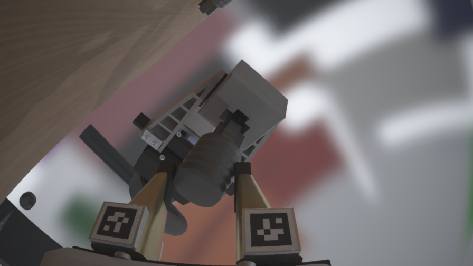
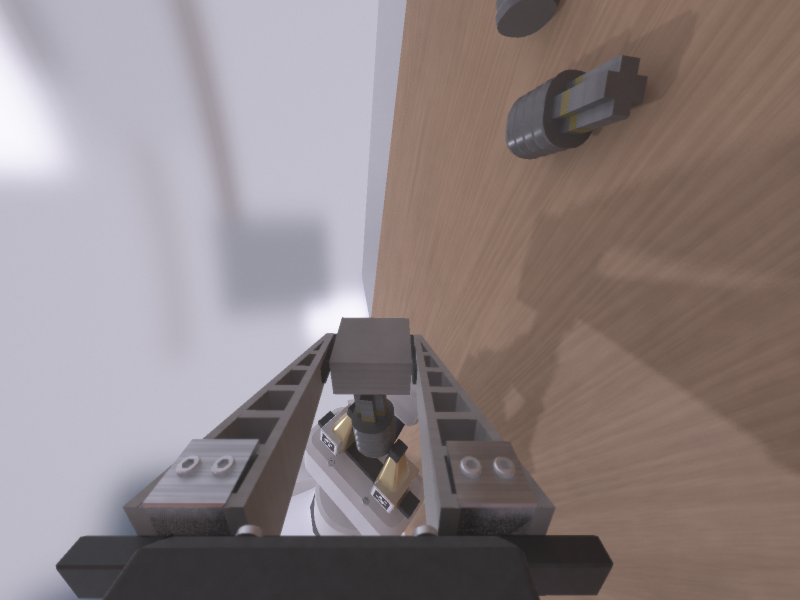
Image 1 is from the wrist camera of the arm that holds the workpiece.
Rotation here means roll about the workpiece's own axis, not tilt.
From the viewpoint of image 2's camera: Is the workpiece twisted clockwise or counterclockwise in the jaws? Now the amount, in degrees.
counterclockwise, 28.1 degrees
